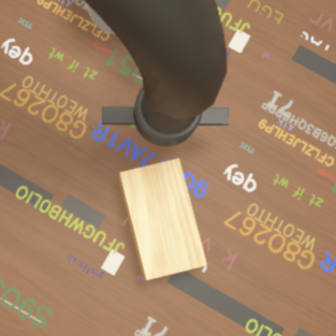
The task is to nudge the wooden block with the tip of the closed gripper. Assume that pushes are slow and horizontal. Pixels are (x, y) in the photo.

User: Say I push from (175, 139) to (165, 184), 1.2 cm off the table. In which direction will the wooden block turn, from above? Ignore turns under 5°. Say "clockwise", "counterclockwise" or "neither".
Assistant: neither
